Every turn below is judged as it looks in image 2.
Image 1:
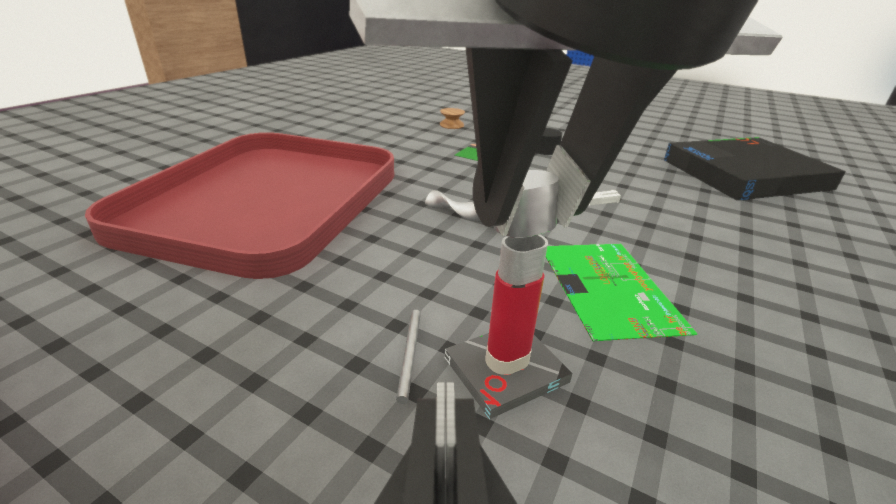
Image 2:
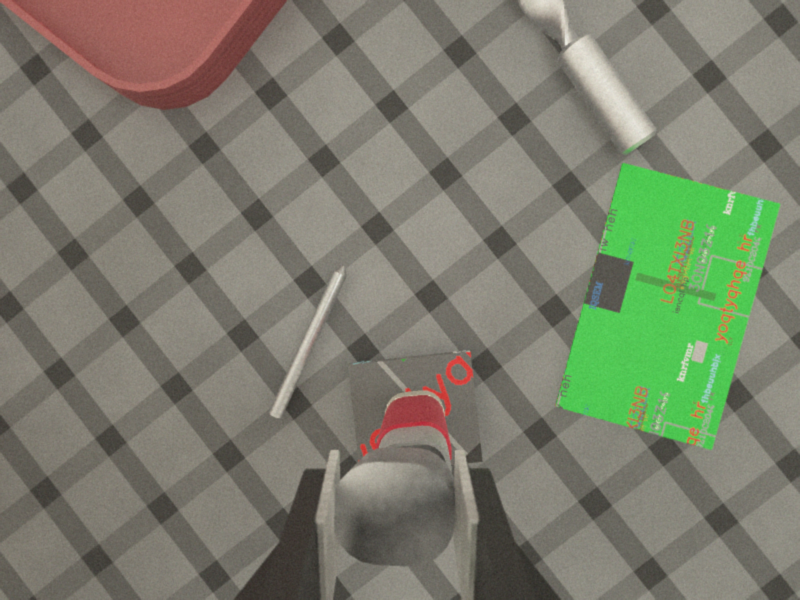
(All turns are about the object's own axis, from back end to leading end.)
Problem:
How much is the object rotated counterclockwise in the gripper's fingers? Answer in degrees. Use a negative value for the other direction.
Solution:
-0.6
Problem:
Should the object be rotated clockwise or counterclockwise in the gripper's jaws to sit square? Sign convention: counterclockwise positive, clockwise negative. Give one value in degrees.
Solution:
0.6
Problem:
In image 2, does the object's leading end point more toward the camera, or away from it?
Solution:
Away
